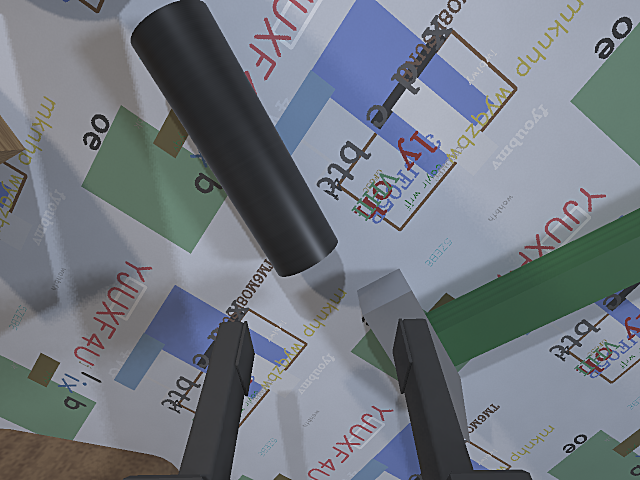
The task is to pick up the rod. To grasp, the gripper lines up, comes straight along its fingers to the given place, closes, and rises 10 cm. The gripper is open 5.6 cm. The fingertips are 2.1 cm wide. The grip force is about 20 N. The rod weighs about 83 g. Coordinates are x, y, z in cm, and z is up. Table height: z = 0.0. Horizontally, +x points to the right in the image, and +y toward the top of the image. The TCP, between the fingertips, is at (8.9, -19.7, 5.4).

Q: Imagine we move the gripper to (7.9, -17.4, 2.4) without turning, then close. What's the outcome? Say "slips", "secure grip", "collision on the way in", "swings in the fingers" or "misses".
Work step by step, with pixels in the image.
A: Open fingertips: (239, 255) and (362, 253)
Their height above the table: 2.4 cm
Way in: clear.
The fingers overlap it by 1.0 cm from their tips.
They meet a corner or a slope.
That's too steep for friction to hold.
Answer: slips

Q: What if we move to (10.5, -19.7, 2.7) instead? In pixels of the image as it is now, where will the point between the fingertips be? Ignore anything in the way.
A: (356, 302)

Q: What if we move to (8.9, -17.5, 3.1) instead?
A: (322, 263)

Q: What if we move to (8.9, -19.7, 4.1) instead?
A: (322, 317)

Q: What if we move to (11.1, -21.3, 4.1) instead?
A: (373, 350)
